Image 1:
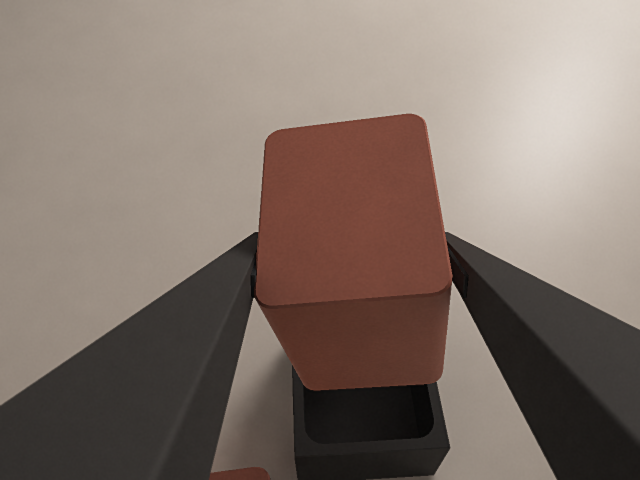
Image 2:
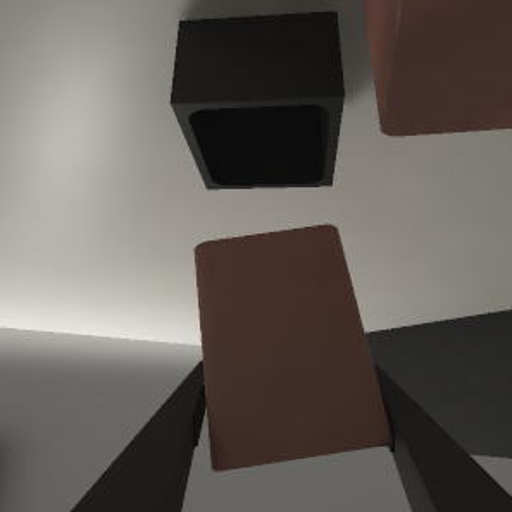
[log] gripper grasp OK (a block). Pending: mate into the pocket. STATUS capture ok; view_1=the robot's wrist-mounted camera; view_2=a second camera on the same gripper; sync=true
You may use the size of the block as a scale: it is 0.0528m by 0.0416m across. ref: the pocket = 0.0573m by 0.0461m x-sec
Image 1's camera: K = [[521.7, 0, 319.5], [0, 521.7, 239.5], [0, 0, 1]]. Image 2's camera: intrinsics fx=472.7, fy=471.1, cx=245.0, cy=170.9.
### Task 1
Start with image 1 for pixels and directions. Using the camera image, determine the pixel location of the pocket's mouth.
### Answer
(362, 364)
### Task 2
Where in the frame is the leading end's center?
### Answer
(366, 305)
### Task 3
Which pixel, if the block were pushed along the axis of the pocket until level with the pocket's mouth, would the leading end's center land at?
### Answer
(359, 364)
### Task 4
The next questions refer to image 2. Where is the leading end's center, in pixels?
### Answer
(266, 265)
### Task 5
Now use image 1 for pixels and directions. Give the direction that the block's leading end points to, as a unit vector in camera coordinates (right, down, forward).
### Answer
[0.16, 0.55, 0.82]
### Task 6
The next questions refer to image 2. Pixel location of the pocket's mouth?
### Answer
(263, 151)
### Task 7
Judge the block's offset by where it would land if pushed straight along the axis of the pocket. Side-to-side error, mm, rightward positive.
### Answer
1 mm
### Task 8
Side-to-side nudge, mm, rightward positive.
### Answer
-1 mm
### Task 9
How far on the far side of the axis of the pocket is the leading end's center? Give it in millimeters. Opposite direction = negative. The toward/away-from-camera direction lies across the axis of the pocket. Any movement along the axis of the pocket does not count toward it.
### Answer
0
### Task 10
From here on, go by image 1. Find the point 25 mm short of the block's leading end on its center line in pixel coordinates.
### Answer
(359, 265)
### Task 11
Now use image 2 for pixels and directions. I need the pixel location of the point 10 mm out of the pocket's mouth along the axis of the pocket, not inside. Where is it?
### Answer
(263, 175)
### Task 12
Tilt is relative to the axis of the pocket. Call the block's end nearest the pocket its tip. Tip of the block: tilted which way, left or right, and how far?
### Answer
9° to the left
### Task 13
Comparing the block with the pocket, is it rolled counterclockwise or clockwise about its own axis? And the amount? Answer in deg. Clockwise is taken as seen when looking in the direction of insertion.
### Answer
3° clockwise
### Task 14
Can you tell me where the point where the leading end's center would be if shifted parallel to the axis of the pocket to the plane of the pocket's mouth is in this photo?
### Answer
(266, 151)
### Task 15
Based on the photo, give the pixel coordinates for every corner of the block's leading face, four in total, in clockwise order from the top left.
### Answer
(193, 243), (337, 222), (321, 281), (213, 297)
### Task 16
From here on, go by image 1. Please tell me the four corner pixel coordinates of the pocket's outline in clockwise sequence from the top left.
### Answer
(299, 303), (410, 297), (437, 437), (305, 445)
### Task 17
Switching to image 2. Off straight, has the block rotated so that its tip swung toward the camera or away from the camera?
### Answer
Away from the camera
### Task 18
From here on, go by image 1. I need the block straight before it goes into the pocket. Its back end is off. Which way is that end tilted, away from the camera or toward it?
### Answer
Toward the camera.
